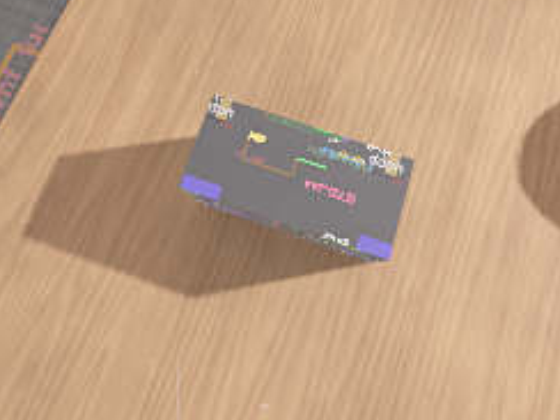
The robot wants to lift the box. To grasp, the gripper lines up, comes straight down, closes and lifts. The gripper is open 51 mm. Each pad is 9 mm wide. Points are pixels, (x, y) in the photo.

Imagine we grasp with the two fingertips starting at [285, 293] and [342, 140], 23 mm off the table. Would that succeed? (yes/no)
yes
